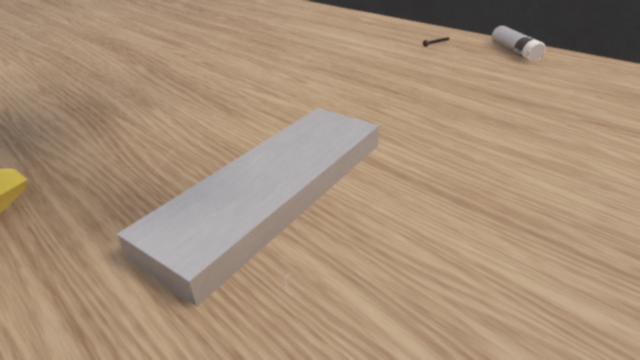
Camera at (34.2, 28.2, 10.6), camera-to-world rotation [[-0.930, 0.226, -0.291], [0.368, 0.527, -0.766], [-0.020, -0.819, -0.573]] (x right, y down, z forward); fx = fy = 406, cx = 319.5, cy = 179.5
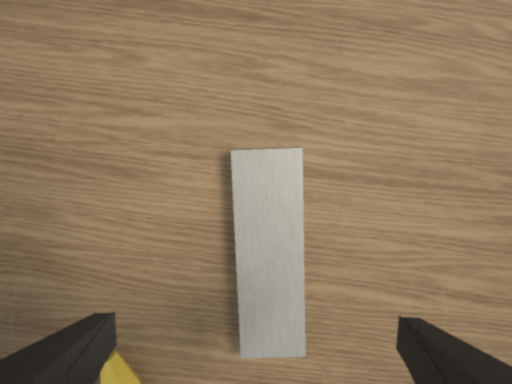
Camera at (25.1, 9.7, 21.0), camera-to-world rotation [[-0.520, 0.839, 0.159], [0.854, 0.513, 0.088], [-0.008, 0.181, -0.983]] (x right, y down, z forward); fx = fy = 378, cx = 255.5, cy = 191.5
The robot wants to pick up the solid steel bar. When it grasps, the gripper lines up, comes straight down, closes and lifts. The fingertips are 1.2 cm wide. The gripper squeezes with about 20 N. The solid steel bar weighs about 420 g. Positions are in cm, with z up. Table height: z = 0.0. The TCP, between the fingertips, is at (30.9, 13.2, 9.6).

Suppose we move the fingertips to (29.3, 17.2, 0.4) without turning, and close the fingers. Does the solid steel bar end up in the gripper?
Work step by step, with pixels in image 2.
Open fingertips: (250, 255) and (412, 257)
Their height above the table: 0.4 cm
Way in: a finger hits the solid steel bar at (249, 249).
Answer: No
